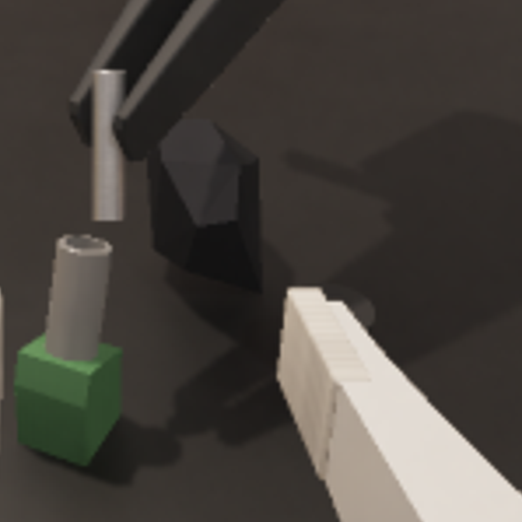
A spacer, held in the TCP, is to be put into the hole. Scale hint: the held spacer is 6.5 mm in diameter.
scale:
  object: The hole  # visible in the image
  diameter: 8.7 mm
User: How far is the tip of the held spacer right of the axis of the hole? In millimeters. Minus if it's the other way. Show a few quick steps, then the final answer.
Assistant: Tip at (108, 218), hole at (85, 243)
Gap along the axis ≈ 4.2 mm
Pushed straight in, it lands at (105, 238)
Its miss has a component of 19.3 px right
Scale that way ≈ 4.81 px/mm
Offset = 19.3 / 4.81 = 4.0 mm
=> 4.0

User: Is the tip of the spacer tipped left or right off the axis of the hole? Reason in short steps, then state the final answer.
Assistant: Tip at (108, 218)
30 mm back along its center line: (109, 73)
If it were straight, that would be at (128, 75)
The difference has a component of 19.2 px left
At about 4.97 px/mm, that's 19.2 / 4.97 = 3.9 mm
Its tail end leans asin(3.9 / 30) = 7° that way, so its tip points right
=> Right

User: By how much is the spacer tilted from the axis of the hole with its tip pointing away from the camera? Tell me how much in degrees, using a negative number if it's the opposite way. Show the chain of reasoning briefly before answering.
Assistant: If it were straight, the spacer would be seen about 74° from end-on
It's seen about 80° from end-on
Its tail end leans 80 - 74 = 6° away from the camera, so its tip points toward the camera
=> -6
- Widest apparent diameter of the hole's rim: 42 px
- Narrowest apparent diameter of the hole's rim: 13 px
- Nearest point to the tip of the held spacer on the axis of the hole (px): (87, 224)
